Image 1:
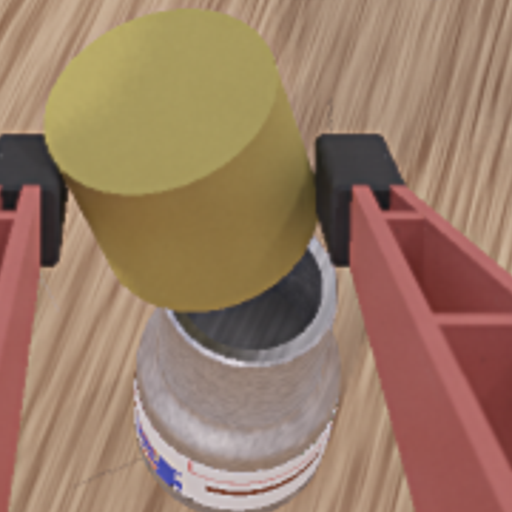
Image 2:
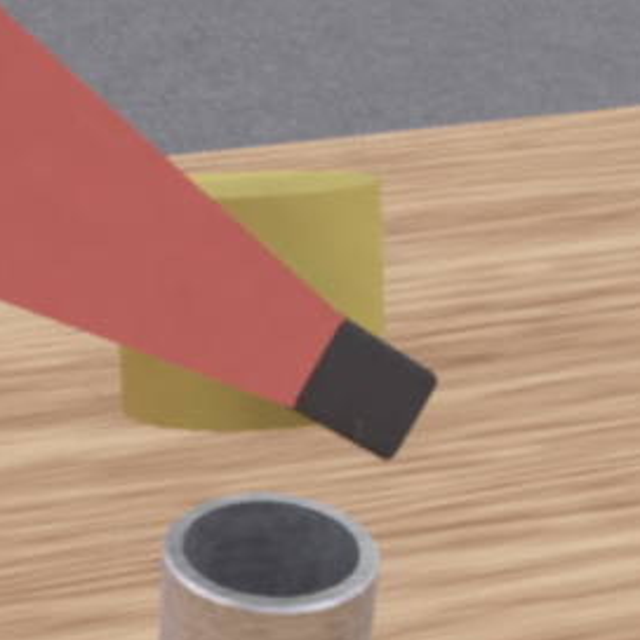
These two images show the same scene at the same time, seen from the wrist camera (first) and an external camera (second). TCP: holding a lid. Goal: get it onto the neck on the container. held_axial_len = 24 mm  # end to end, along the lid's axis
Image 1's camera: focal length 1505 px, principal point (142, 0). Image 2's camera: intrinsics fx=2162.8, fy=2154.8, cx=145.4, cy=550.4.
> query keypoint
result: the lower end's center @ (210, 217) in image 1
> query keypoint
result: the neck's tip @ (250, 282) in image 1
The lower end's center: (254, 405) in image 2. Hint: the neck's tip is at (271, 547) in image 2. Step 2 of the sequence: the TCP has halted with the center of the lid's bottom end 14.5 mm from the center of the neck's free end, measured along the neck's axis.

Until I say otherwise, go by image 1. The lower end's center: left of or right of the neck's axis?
left
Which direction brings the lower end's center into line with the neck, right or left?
right
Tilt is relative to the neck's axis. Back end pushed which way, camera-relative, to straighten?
Toward the camera.
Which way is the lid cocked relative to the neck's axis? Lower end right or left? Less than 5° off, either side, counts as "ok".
right
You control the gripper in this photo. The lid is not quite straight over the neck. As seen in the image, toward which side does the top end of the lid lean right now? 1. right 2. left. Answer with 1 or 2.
2
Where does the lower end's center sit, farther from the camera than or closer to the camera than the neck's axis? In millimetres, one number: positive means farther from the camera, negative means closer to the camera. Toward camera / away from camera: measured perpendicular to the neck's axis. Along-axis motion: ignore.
0.6
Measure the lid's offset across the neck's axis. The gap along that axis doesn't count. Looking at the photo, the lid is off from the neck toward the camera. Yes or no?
No
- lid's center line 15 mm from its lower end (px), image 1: (178, 143)
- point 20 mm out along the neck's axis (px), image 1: (261, 205)
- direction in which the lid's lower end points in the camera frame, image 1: [0.29, 0.69, 0.66]
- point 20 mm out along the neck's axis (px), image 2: (283, 385)
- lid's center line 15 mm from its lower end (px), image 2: (248, 265)
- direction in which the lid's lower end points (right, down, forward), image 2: [0.05, 0.97, 0.25]
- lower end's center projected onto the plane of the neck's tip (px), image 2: (246, 519)
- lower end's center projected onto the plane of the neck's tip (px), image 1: (206, 272)
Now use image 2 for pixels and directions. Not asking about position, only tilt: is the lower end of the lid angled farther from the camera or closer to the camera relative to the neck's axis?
closer
